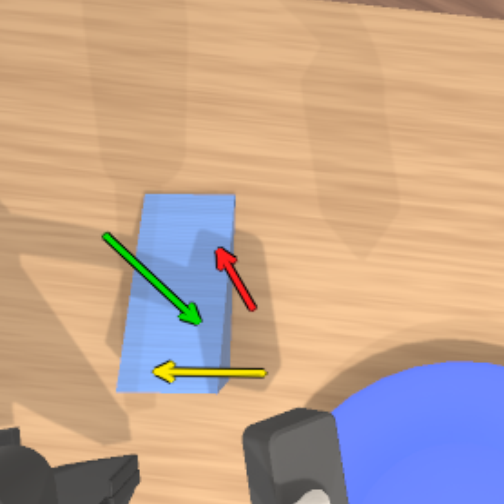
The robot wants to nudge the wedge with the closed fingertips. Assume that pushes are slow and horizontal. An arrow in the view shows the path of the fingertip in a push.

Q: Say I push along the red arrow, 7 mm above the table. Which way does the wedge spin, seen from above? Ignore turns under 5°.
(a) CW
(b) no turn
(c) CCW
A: c
